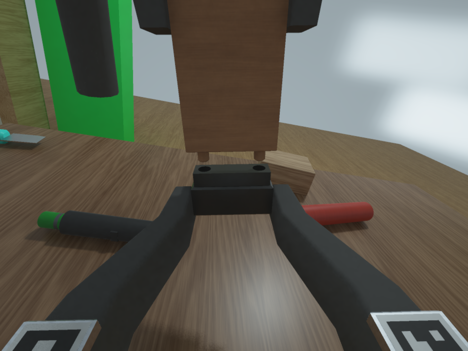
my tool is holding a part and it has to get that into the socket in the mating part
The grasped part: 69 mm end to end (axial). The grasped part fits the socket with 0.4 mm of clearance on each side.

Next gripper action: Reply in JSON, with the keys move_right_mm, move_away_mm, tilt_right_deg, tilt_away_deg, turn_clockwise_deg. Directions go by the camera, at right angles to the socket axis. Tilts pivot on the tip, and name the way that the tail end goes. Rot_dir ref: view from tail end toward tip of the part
{"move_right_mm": 0.0, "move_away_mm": 0.0, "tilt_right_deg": 0, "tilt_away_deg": 0, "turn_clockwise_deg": 0}
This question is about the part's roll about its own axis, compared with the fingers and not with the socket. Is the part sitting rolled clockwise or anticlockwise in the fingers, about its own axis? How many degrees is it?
0°
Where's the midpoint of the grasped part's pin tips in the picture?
[231, 159]
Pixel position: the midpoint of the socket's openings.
[231, 168]
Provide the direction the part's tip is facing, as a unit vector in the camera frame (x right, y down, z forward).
[0.01, 0.89, 0.45]
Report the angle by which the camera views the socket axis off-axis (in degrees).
65°
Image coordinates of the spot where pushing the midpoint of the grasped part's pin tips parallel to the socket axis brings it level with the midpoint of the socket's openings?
[231, 168]
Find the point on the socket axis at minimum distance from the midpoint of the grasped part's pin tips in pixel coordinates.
[231, 159]
